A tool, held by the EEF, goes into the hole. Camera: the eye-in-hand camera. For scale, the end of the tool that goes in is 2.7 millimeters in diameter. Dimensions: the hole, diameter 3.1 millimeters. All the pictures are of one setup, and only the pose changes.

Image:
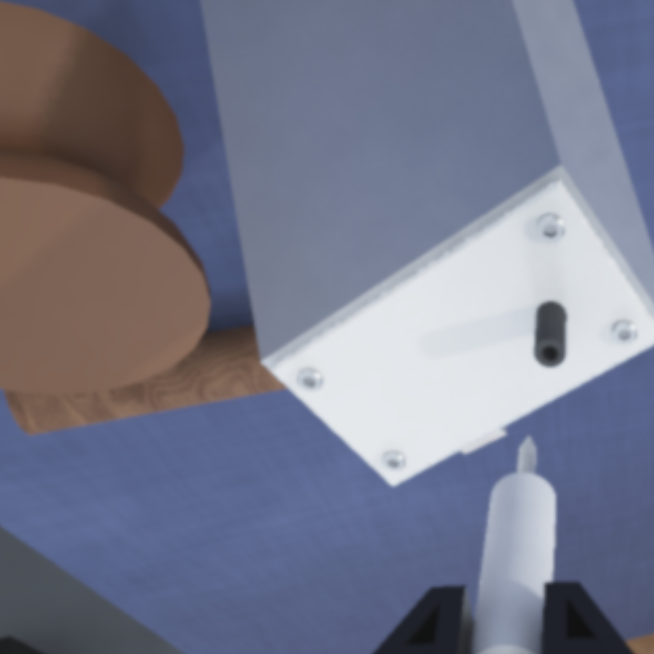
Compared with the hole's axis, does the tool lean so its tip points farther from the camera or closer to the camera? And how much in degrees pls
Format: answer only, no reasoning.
8.9 degrees farther
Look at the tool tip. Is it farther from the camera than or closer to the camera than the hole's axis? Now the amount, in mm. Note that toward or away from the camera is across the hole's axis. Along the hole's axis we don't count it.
1 mm closer
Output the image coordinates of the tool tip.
[529, 437]

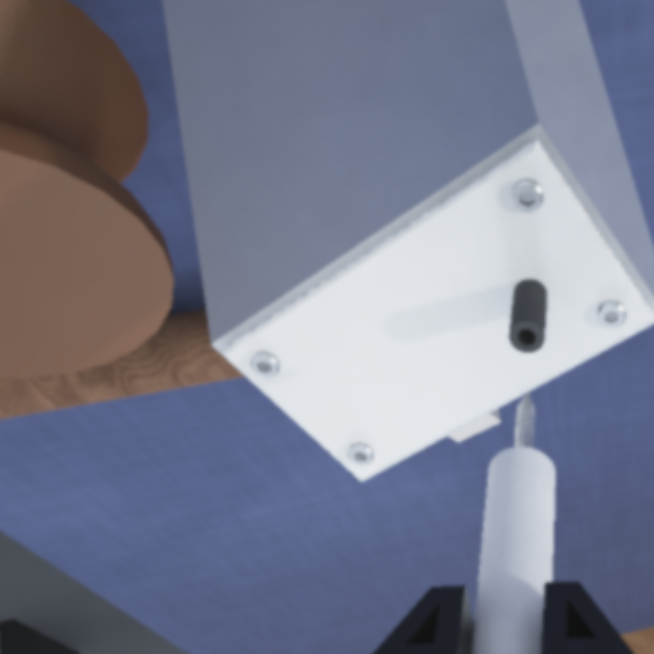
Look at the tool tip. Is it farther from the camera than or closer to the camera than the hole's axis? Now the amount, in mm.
3 mm farther
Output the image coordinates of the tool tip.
[527, 393]

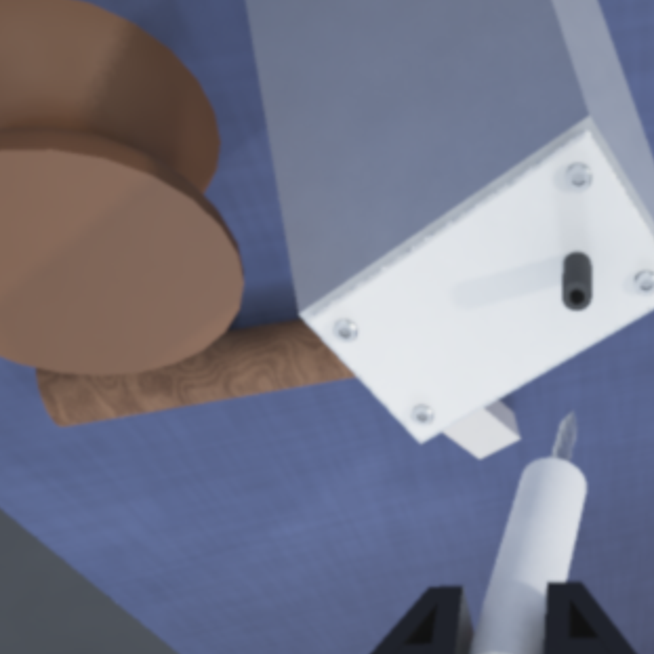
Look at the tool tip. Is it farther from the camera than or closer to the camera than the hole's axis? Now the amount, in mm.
2 mm closer
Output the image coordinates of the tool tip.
[572, 412]

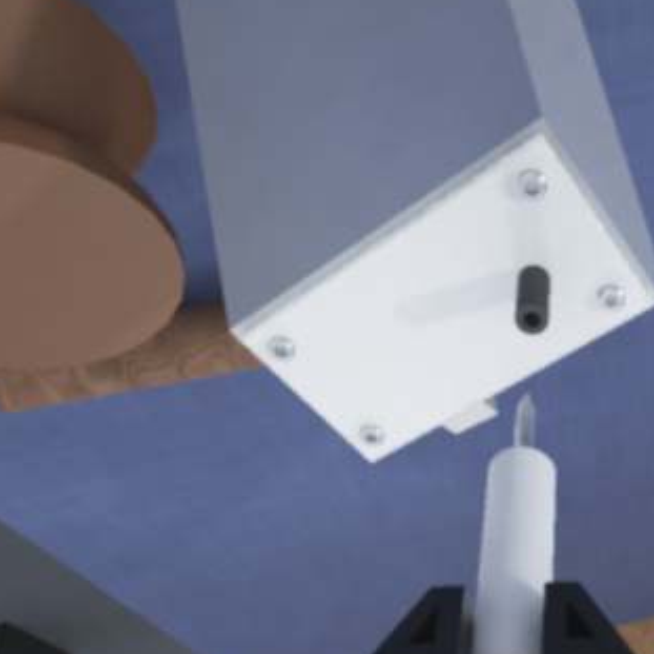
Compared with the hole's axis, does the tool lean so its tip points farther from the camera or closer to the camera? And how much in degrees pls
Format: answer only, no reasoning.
0.0 degrees
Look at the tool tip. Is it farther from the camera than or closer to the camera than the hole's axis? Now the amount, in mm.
0 mm
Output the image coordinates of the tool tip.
[527, 393]

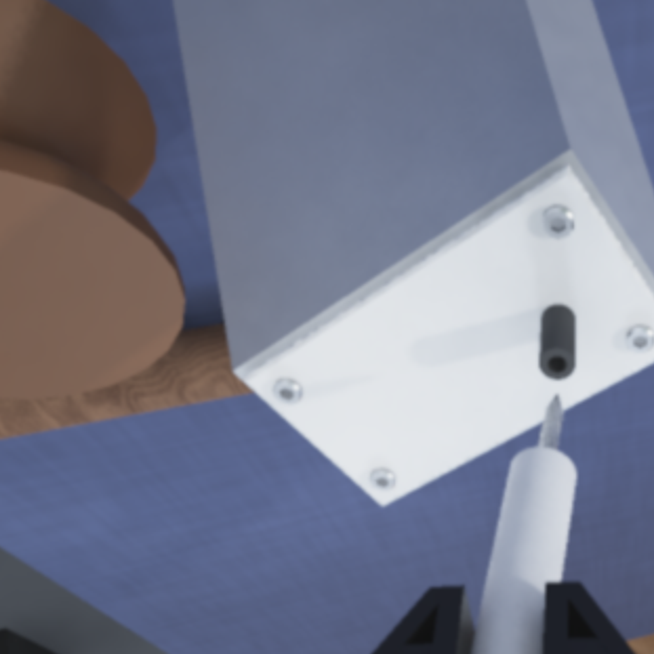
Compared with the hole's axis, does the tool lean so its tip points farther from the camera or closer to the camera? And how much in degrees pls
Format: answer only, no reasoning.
0.6 degrees closer
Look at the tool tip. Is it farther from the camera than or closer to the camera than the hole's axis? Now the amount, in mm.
2 mm farther
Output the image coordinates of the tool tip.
[557, 394]

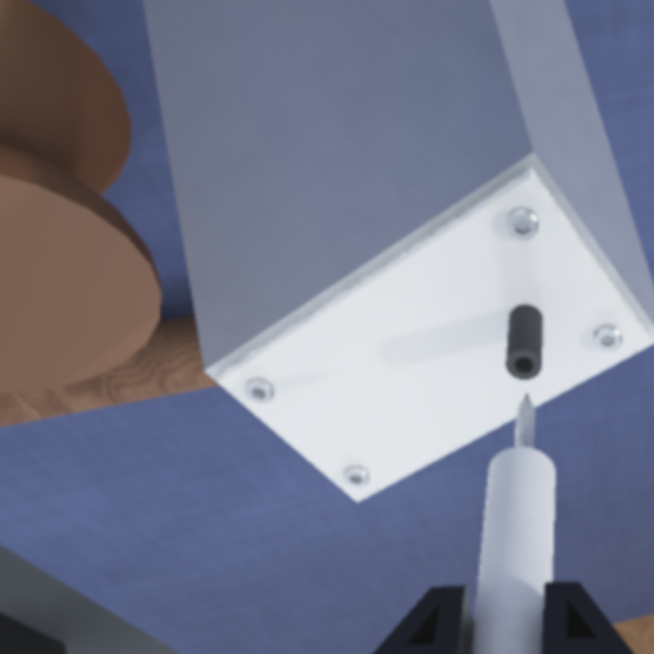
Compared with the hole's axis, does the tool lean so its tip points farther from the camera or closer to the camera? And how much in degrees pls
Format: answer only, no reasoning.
1.0 degrees farther
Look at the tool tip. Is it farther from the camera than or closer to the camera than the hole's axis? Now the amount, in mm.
1 mm farther
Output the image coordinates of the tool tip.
[527, 393]

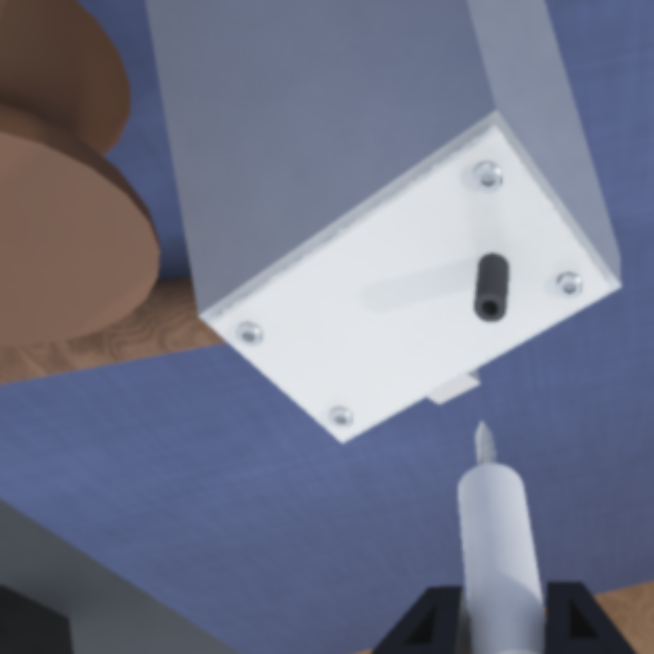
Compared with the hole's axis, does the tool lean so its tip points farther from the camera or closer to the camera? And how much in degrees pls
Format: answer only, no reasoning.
9.5 degrees farther
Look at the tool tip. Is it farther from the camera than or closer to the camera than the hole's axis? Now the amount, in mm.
2 mm farther
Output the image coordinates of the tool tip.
[482, 422]

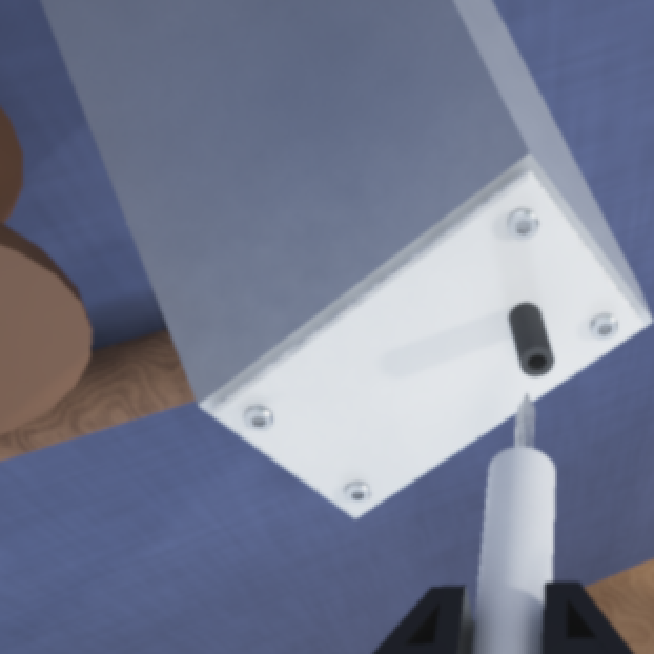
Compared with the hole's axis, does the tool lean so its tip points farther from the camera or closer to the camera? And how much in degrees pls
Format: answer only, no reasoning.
3.8 degrees farther
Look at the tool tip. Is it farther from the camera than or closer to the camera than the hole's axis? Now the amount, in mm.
2 mm closer
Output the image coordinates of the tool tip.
[527, 393]
